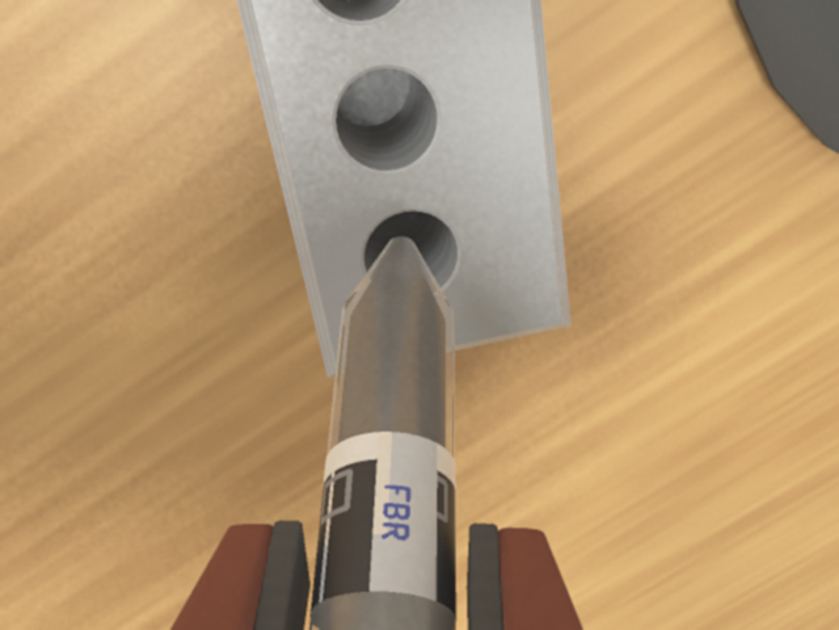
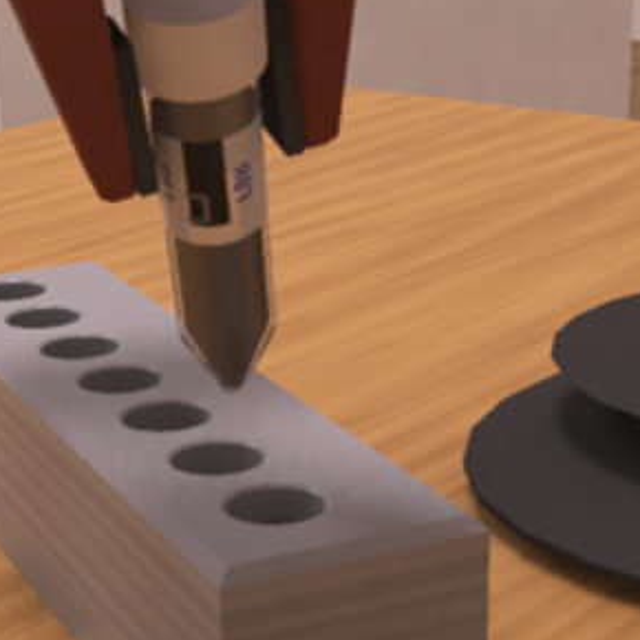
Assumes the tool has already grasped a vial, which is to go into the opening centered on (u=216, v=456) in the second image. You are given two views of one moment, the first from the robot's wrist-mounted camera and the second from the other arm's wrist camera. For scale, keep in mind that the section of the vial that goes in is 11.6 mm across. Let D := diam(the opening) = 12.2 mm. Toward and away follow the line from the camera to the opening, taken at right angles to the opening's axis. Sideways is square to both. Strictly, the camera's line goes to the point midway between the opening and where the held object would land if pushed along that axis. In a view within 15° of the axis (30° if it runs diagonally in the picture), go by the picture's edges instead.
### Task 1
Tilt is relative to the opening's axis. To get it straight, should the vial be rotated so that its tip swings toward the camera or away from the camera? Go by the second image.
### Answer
Toward the camera

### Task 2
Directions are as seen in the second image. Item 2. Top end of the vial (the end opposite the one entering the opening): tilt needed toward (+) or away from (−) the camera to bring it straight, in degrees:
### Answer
-27°

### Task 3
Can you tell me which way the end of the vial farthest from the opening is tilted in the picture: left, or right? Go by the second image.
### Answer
Left

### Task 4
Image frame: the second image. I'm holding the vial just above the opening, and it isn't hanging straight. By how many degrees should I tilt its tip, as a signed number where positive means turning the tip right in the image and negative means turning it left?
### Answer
-3°

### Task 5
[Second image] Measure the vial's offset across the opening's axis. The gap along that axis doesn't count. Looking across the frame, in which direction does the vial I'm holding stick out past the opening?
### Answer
To the right.

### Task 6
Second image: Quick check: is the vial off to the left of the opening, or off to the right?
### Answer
It's off to the right.

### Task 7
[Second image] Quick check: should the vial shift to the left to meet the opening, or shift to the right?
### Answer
It should shift to the left.

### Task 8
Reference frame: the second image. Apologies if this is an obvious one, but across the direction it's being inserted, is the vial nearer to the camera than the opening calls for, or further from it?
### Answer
nearer

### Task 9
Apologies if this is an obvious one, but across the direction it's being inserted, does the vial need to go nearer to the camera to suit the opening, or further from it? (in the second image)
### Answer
further

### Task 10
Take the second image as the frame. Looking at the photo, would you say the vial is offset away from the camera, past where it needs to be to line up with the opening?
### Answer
No
